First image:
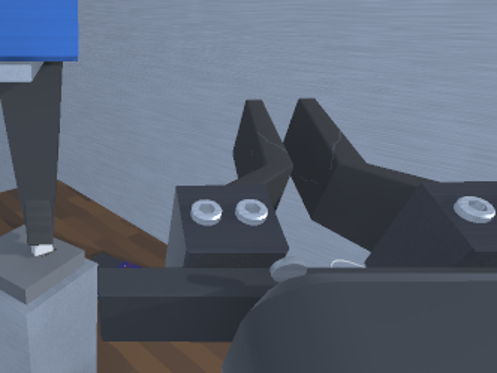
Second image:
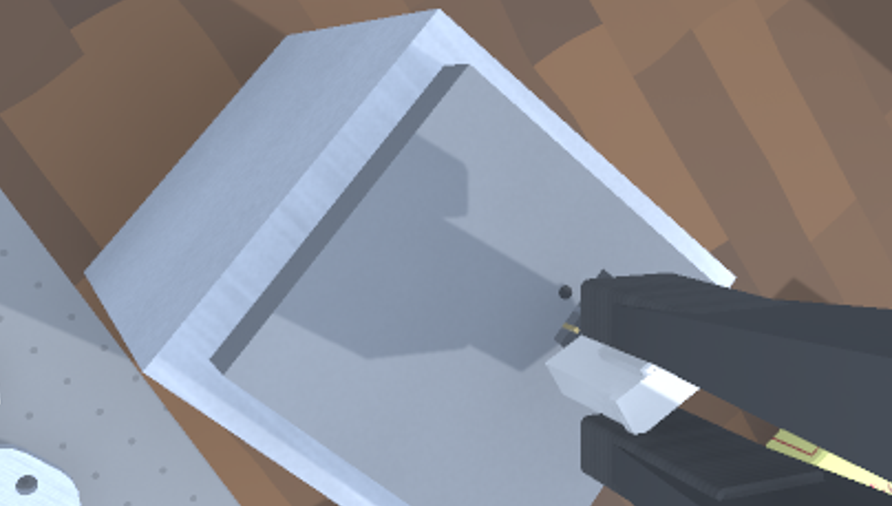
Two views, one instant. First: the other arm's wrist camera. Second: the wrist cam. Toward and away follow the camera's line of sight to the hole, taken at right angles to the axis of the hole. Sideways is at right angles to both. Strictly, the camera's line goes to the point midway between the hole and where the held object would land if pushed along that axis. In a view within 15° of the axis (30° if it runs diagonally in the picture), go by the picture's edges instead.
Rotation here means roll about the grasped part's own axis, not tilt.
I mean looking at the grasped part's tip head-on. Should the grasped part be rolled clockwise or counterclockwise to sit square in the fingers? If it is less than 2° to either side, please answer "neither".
Counterclockwise

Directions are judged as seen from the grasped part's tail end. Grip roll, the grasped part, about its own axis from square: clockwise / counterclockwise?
Counterclockwise
